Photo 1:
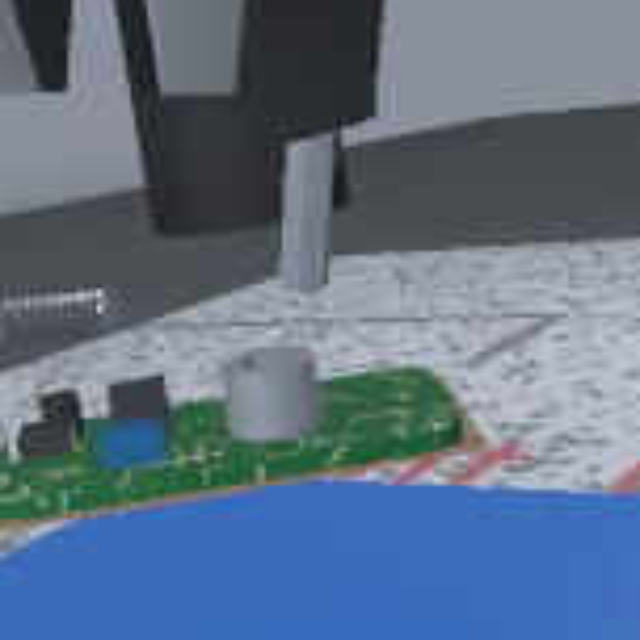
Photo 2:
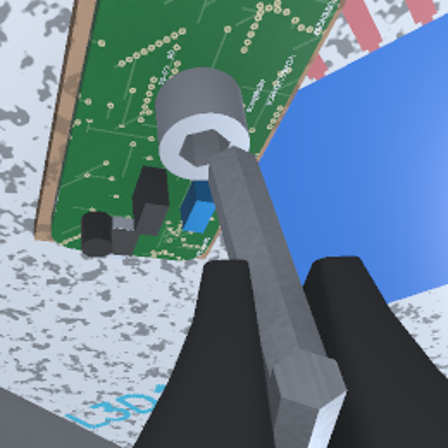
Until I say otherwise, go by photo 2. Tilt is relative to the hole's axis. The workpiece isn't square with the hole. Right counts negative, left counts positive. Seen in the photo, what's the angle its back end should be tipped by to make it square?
5°
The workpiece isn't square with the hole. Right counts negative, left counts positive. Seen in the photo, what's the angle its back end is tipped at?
-5°
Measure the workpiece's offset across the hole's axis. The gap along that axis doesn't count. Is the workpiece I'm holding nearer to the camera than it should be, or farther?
It's nearer than it should be.
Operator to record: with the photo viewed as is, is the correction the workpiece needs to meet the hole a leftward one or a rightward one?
Leftward
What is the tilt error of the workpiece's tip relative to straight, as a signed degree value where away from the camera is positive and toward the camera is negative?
+10°
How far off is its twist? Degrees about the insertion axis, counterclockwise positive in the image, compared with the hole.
+15
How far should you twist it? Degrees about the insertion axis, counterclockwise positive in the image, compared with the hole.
-15
